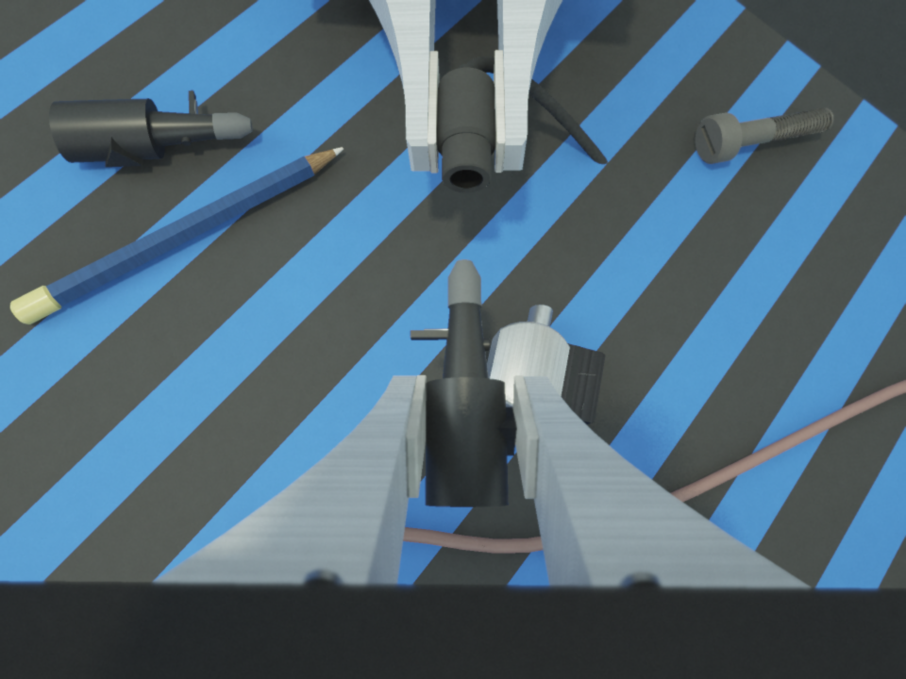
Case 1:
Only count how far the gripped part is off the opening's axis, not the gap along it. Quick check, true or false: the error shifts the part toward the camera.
True
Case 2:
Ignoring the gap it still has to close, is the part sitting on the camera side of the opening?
Yes
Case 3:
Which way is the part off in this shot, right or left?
It's off to the left.
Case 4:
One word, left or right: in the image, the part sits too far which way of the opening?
left
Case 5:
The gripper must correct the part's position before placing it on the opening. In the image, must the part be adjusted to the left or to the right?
To the right
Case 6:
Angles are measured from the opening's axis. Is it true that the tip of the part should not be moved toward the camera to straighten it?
Yes
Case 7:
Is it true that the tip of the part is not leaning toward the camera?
No
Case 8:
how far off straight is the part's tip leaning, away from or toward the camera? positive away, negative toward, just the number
-6°
